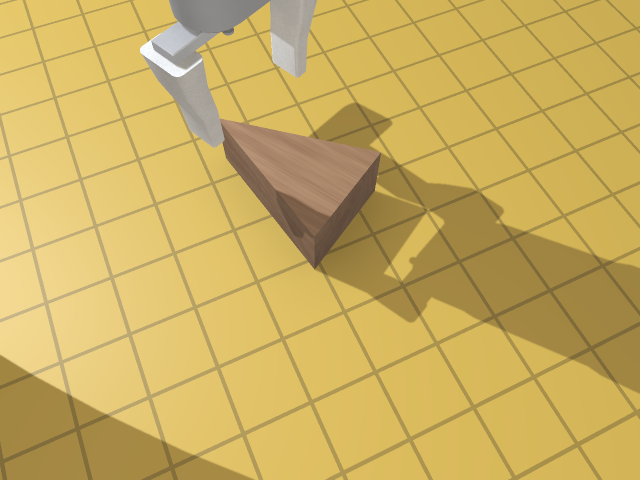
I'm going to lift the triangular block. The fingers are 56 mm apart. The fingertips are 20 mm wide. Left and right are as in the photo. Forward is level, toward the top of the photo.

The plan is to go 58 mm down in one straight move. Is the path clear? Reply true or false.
true
